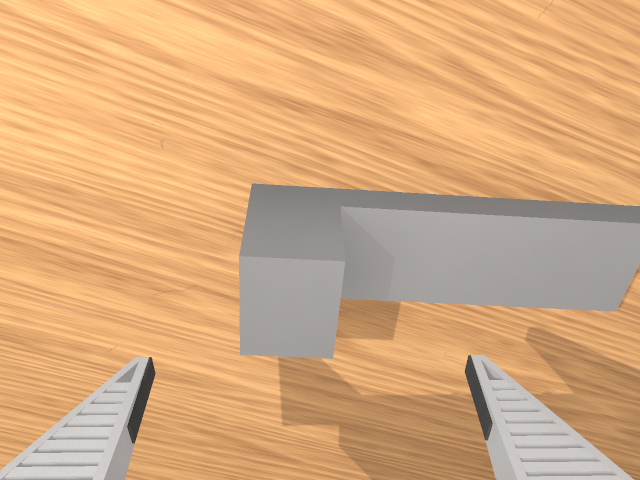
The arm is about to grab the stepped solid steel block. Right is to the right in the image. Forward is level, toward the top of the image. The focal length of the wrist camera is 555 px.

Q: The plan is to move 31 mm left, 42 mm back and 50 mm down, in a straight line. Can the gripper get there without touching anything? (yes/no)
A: yes

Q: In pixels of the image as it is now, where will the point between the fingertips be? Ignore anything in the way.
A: (236, 345)

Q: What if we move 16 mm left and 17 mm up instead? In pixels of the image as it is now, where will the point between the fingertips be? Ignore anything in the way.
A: (253, 411)

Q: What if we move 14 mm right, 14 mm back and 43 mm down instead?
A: (349, 303)

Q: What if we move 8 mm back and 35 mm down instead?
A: (310, 305)

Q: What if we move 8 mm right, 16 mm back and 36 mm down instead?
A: (332, 320)

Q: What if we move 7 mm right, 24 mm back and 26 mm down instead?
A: (330, 357)

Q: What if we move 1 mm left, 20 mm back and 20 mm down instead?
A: (308, 360)
